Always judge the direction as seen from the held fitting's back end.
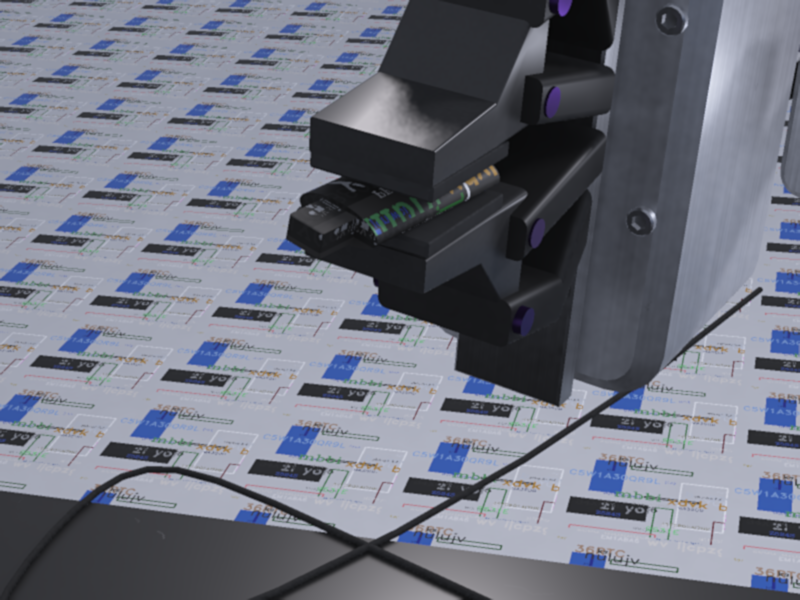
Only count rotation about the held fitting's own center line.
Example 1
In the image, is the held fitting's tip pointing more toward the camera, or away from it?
toward
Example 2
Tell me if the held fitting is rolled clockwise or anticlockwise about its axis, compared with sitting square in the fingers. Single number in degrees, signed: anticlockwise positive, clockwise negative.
+9
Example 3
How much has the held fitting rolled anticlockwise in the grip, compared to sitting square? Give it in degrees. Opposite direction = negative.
+9
